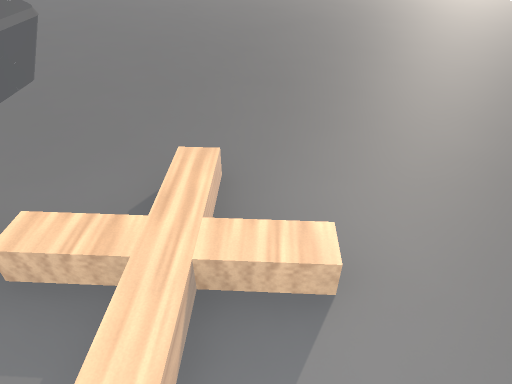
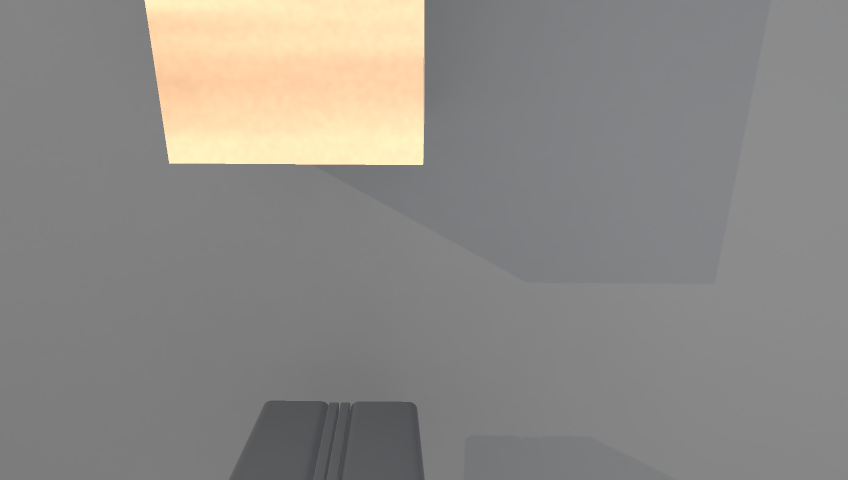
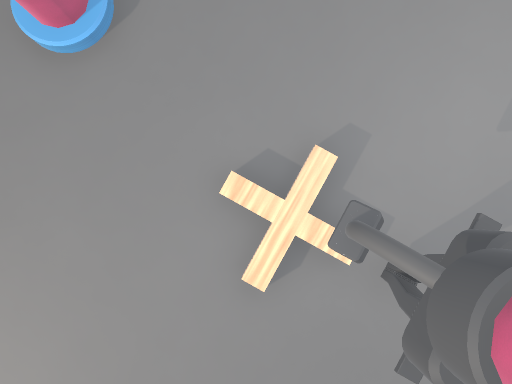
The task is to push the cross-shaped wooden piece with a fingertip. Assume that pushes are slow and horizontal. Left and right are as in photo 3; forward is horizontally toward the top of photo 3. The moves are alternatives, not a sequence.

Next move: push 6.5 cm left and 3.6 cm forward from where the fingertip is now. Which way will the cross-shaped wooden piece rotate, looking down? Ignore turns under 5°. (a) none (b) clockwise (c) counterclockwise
a

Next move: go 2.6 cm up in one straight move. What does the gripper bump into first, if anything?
Nothing

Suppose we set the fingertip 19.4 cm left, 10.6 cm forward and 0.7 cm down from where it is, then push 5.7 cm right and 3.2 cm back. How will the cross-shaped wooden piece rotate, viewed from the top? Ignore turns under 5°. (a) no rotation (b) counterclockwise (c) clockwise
a

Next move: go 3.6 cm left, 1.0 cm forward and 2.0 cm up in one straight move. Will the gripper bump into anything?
No

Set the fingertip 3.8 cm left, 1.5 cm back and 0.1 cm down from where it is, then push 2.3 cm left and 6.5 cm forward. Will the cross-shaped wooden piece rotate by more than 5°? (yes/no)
yes

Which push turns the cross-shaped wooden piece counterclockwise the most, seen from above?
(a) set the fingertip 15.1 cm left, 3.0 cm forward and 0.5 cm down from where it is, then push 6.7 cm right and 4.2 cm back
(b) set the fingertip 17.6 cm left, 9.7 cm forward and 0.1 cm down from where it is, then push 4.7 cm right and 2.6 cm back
(a)

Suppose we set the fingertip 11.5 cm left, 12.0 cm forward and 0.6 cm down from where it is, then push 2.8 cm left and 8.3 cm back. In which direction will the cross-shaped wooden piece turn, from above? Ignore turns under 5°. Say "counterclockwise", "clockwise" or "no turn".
counterclockwise

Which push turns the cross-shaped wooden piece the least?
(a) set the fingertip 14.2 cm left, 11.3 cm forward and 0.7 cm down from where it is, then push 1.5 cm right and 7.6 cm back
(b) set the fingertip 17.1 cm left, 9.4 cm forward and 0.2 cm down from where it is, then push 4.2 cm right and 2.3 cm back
(b)

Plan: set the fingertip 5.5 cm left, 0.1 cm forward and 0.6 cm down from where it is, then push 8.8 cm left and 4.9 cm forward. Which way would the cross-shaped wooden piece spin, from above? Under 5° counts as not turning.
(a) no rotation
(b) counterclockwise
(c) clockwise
c

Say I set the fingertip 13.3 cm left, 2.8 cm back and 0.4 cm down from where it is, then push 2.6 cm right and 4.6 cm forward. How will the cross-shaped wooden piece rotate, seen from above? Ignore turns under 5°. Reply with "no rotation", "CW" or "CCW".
no rotation

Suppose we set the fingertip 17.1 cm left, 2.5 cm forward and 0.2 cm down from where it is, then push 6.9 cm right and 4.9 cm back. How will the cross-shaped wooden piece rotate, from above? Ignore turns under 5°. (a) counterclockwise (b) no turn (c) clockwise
a

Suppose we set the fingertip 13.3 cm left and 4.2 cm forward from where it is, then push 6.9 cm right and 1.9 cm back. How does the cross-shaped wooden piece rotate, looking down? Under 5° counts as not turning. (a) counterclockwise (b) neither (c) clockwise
a
